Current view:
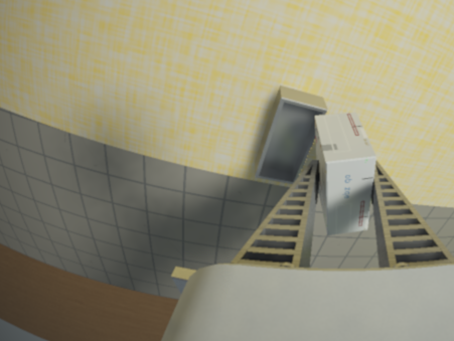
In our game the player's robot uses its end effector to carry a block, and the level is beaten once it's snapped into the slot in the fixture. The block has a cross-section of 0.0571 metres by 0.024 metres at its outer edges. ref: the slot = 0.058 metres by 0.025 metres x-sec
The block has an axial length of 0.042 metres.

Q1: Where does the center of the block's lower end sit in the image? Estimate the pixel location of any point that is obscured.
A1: (335, 152)
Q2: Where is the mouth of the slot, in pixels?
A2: (288, 146)
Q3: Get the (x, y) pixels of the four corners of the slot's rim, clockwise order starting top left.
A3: (284, 102), (323, 112), (293, 182), (258, 175)
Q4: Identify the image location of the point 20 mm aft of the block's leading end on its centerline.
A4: (341, 173)
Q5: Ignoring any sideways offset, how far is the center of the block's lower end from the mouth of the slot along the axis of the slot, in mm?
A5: 9.6 mm
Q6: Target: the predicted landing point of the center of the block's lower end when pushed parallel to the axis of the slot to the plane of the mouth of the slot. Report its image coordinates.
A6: (332, 143)
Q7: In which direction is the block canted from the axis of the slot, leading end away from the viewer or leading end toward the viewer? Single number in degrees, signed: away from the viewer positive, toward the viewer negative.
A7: -1
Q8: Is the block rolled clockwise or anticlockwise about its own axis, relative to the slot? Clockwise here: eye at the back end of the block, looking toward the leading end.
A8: anticlockwise
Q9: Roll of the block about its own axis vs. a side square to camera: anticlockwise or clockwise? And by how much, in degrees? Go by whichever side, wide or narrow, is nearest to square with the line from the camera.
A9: 13 deg clockwise
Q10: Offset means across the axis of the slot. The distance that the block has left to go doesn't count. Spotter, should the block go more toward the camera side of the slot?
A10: Yes
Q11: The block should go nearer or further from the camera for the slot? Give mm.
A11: Nearer, 6.4 mm.
